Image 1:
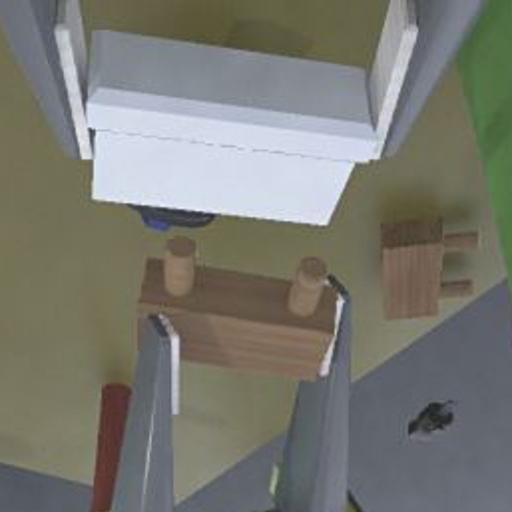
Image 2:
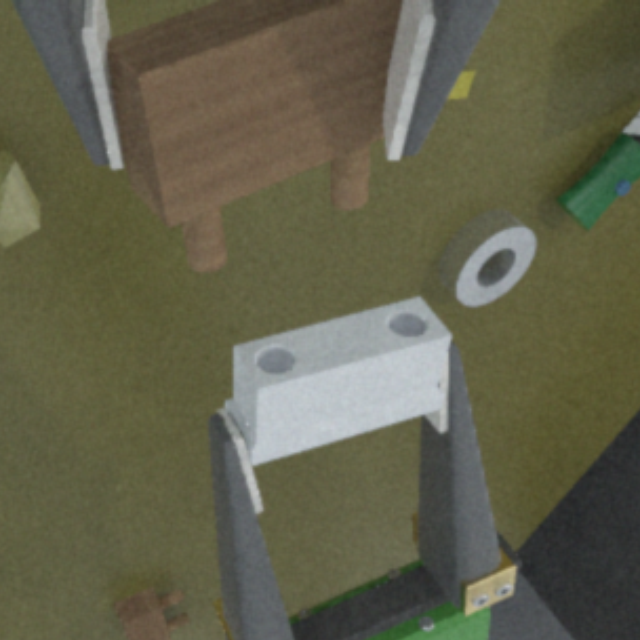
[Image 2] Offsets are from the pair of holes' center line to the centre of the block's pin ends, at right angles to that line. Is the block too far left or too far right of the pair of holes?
left
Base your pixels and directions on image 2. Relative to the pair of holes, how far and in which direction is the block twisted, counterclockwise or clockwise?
It's twisted 8° counterclockwise.
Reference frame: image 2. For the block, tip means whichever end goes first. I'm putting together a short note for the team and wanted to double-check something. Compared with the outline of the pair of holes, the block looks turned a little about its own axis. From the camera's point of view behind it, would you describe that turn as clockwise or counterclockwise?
Counterclockwise
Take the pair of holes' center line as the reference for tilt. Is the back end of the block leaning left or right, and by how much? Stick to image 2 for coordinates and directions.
Left, 6°
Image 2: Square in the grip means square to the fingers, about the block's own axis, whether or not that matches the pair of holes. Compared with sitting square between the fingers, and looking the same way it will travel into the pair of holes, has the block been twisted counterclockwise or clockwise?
counterclockwise
